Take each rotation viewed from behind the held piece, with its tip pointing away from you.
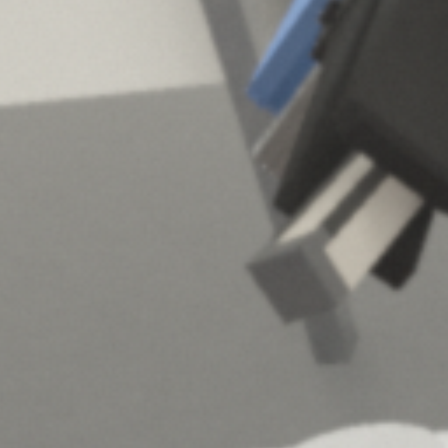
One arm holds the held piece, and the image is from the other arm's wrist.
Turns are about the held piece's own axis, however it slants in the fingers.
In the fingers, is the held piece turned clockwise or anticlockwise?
anticlockwise
